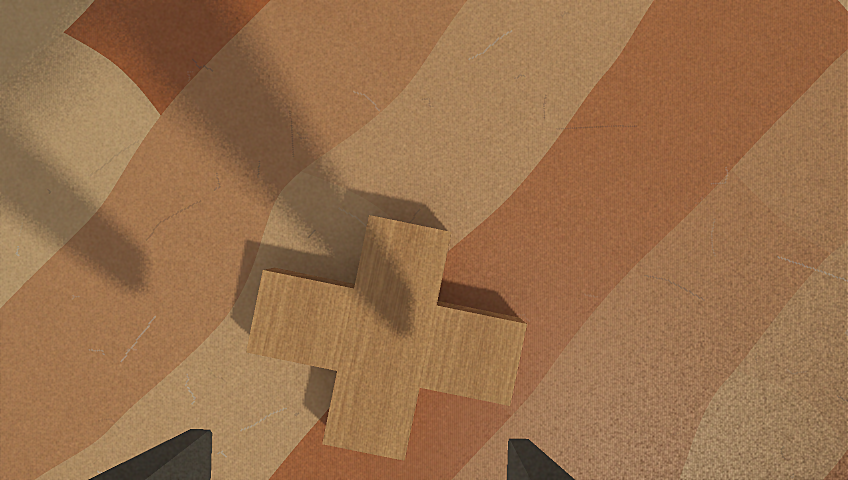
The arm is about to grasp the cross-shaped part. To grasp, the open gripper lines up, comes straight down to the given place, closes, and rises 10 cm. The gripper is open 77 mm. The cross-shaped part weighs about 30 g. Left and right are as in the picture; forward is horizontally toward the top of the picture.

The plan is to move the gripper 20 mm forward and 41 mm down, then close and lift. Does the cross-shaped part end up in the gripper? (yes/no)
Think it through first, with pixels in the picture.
Open fingertips: [267, 339] and [483, 345]
Their height above the table: 8 mm
Way in: a finger hits the cross-shaped part at [485, 331].
Answer: no

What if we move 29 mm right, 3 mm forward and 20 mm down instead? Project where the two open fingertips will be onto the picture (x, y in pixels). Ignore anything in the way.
[337, 412] and [586, 420]

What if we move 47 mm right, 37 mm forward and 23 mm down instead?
[397, 298] and [641, 306]

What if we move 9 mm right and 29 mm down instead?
[283, 409] and [517, 416]
